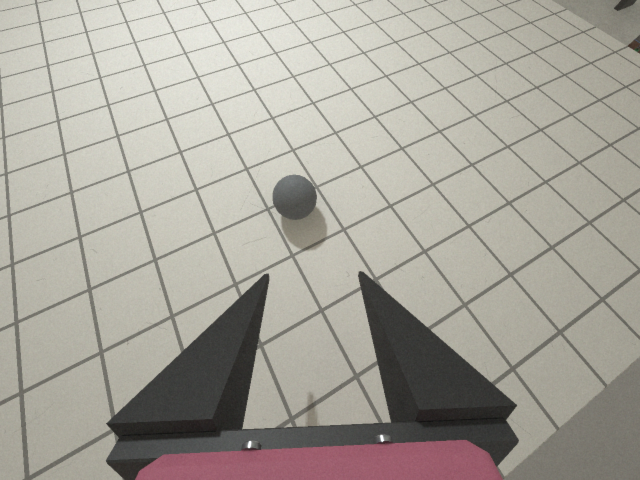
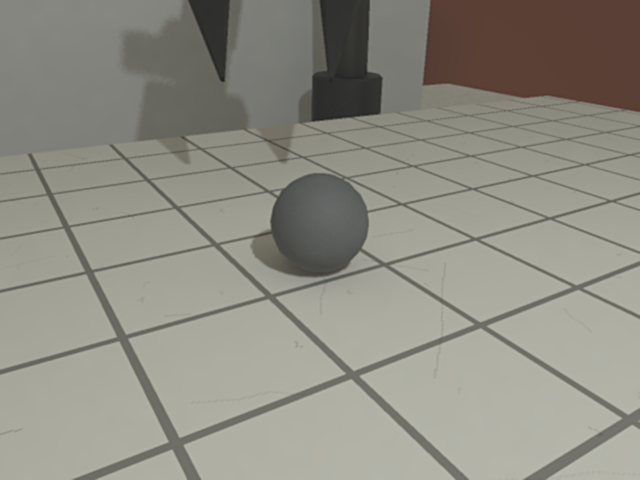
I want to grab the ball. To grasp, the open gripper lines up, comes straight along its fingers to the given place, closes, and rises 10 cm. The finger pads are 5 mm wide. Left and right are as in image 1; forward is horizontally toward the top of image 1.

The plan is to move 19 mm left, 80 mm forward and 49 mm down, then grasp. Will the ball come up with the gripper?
Yes
